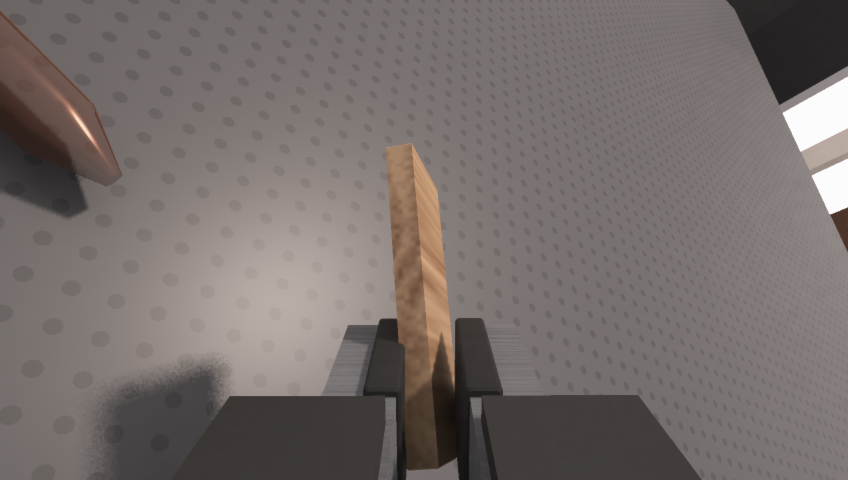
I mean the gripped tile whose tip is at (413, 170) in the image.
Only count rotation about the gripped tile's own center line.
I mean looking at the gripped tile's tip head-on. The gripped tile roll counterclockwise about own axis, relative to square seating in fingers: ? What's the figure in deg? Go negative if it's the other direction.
-13
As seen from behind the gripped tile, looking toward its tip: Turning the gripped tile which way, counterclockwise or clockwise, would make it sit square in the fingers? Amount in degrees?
clockwise, 13°
